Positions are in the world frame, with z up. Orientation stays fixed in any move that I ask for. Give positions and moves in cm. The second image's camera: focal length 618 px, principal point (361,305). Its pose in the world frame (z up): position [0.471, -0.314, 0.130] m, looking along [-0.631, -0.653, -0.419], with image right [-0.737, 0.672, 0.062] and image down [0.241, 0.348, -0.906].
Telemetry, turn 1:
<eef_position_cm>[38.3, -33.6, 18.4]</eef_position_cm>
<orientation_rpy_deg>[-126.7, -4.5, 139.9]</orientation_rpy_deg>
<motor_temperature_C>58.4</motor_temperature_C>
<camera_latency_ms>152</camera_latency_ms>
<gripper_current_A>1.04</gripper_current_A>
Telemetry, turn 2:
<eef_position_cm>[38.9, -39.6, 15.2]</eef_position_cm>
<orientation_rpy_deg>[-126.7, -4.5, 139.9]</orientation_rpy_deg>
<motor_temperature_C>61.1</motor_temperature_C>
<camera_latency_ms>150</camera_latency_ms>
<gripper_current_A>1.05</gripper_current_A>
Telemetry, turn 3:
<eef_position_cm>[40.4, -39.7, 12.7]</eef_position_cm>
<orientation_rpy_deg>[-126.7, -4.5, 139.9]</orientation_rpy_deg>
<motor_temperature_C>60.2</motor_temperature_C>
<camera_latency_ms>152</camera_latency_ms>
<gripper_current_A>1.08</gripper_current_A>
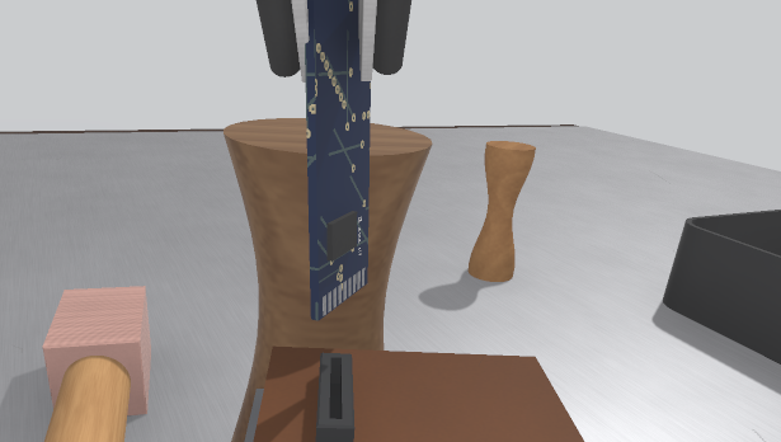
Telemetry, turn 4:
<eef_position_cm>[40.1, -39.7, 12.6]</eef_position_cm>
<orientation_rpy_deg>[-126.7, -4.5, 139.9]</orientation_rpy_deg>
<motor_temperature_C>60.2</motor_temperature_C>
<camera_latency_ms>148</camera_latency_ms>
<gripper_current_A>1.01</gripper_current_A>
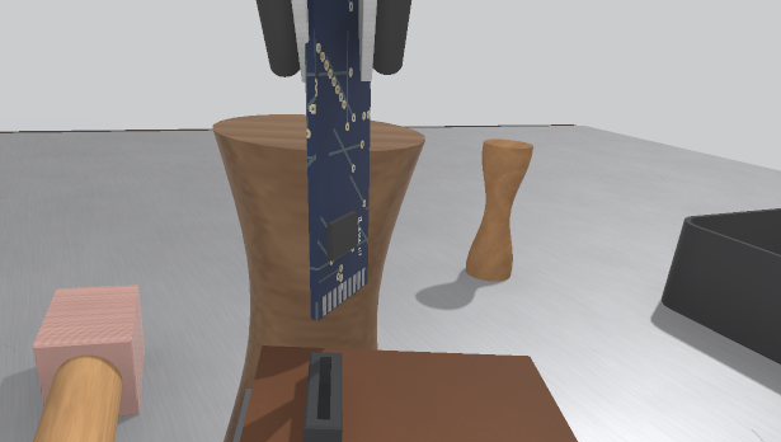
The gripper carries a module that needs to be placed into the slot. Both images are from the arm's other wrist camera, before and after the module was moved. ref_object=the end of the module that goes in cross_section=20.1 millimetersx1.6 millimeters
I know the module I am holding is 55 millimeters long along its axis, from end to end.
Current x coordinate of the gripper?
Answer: 40.1

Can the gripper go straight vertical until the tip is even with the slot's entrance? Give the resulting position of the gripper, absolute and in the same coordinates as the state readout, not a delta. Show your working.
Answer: Now at [40.1, -39.7, 12.6]
Move by [0.0, 0.0, -1.2]
x: 40.1 + 0.0 = 40.1
y: -39.7 + 0.0 = -39.7
z: 12.6 - 1.2 = 11.4
=> [40.1, -39.7, 11.4]
